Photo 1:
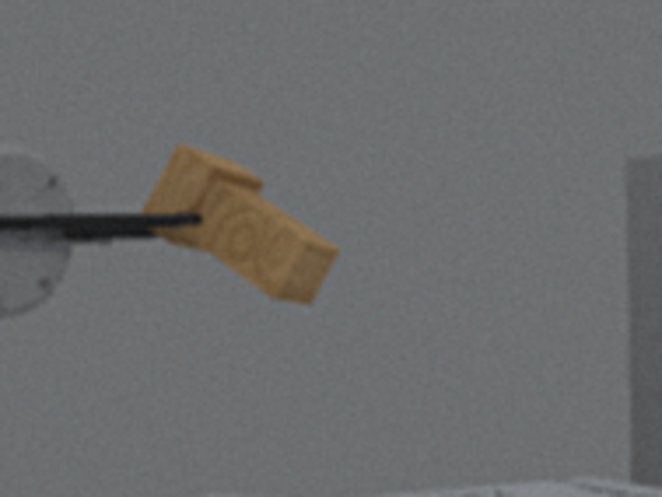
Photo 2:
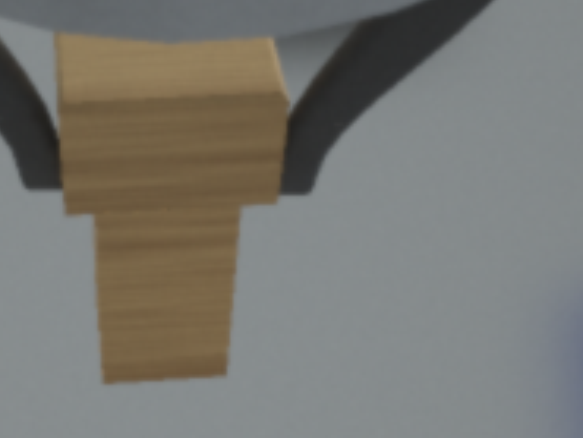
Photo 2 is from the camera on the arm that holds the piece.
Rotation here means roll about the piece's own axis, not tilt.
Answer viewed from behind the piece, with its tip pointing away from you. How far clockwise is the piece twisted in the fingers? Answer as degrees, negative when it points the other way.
-6.2
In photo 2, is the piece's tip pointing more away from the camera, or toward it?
Away
